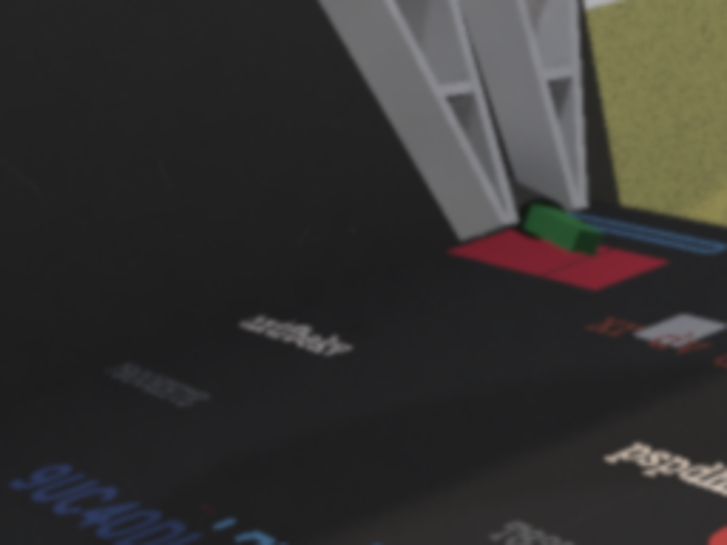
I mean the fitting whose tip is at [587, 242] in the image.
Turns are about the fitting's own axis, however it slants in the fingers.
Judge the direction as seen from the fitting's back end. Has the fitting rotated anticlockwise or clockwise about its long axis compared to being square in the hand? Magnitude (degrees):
Anticlockwise, 17°

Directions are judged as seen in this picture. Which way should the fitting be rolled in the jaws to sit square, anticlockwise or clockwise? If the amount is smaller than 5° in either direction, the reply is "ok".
Anticlockwise
